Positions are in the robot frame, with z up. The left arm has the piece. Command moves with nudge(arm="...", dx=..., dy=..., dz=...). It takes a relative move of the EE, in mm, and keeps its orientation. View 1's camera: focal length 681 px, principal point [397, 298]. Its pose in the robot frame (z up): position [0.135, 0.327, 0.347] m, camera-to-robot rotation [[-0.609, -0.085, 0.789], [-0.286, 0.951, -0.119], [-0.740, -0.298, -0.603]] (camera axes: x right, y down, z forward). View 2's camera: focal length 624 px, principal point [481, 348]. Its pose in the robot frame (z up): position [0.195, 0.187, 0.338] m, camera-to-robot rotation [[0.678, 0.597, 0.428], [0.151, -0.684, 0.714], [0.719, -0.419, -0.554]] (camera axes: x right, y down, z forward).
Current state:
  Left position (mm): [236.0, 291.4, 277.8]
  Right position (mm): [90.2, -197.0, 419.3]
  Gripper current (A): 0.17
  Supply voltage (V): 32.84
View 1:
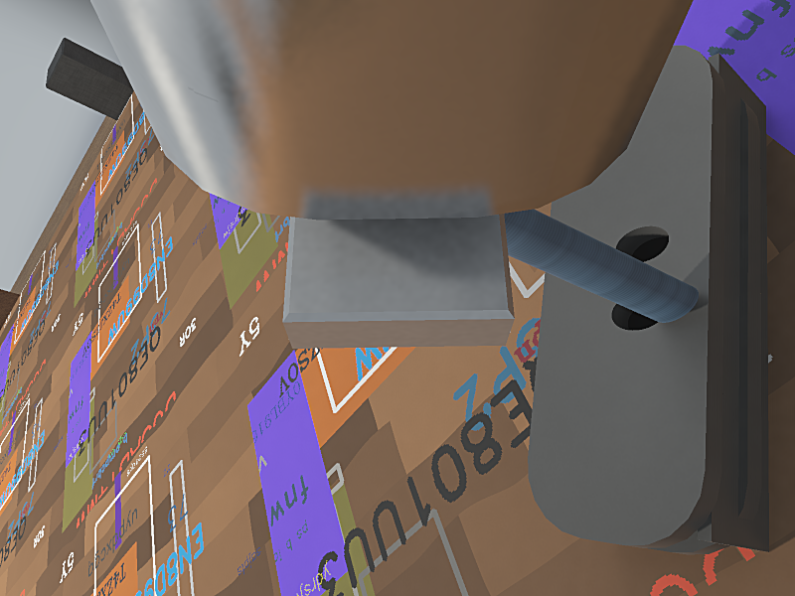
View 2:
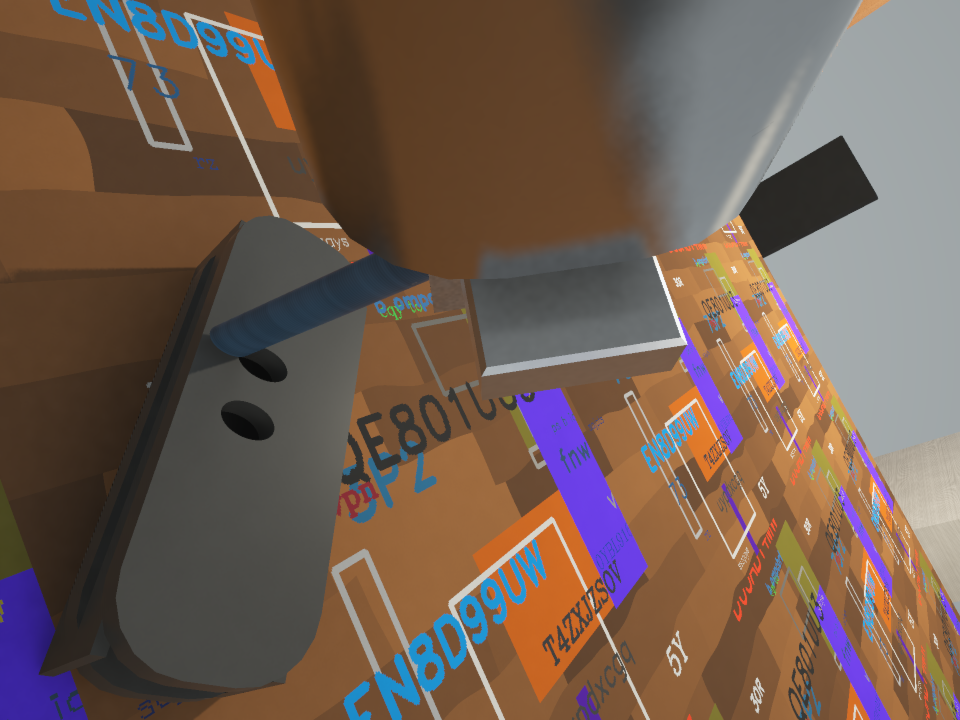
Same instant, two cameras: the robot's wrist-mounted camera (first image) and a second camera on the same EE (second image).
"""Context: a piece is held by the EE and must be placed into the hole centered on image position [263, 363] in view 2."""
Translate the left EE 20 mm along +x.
nudge(arm="left", dx=20.0, dy=0.0, dz=0.0)
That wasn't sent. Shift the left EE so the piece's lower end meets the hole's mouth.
nudge(arm="left", dx=10.4, dy=2.0, dz=-2.5)
